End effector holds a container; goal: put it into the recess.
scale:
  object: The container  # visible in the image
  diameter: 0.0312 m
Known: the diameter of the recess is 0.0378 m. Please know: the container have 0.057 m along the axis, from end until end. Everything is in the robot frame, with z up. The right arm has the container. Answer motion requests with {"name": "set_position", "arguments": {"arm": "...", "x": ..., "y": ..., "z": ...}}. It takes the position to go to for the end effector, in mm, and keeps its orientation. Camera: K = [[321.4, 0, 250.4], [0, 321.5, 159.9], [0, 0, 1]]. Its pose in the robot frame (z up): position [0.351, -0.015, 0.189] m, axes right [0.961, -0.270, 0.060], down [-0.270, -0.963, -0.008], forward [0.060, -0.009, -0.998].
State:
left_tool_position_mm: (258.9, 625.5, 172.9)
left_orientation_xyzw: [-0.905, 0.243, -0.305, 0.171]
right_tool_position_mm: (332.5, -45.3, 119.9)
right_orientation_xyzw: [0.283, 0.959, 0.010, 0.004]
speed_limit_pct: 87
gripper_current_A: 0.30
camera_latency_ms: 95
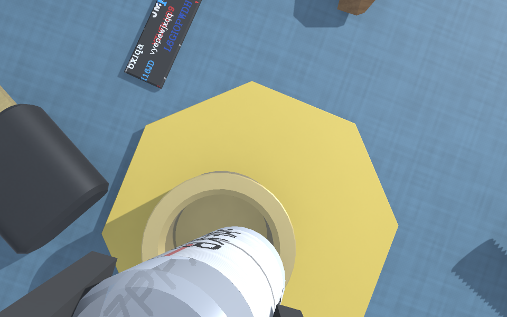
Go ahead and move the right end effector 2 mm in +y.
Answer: {"name": "set_position", "arguments": {"arm": "right", "x": 332.5, "y": -43.3, "z": 119.9}}

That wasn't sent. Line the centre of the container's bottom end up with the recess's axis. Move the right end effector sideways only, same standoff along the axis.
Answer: {"name": "set_position", "arguments": {"arm": "right", "x": 328.6, "y": -38.3, "z": 119.9}}
